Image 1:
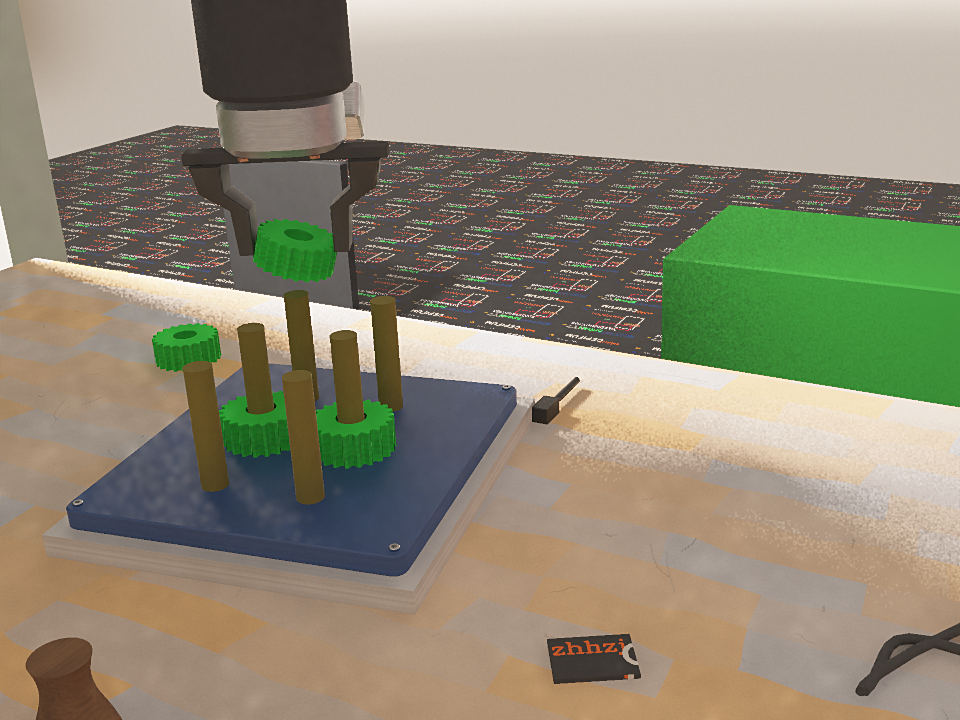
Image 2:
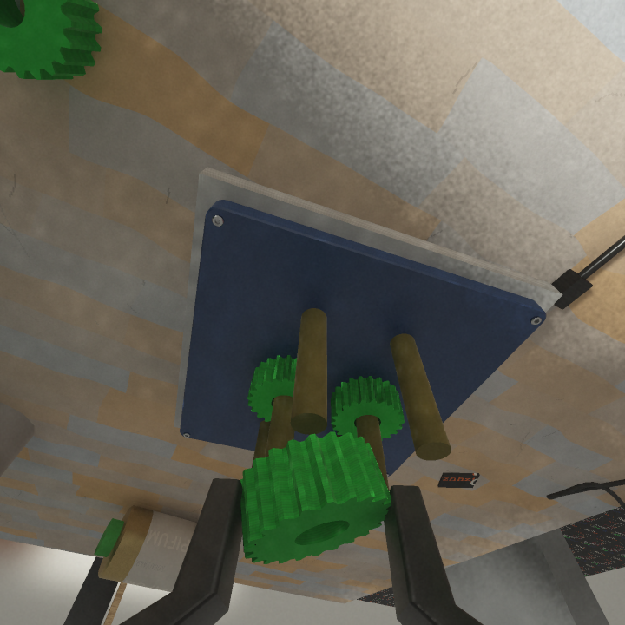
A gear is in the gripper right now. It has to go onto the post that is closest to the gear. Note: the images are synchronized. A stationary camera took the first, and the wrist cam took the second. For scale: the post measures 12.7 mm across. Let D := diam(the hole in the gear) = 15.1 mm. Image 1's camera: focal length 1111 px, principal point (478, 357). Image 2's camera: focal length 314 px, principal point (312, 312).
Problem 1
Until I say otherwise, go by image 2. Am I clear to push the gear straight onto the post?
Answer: Not yet. Tilt the gear's back end 16 degrees to the left and 2 degrees toward the viewer, pivoting on its leading end. Then push it straight on.
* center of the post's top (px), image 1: (295, 294)
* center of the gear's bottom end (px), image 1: (293, 265)
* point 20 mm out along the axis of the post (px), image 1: (291, 256)
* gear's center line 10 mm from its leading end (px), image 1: (296, 247)
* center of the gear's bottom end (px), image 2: (307, 470)
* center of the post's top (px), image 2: (308, 424)
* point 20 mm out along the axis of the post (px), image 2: (305, 484)
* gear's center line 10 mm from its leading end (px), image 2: (316, 505)
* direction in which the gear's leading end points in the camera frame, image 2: [-0.25, -0.62, 0.74]
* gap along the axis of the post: 15.7 mm
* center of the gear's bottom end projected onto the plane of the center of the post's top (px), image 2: (309, 424)
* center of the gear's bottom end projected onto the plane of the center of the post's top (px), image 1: (296, 294)
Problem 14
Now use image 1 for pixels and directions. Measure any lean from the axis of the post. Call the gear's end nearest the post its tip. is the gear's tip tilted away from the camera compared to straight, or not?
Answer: yes
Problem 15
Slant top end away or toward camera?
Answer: away
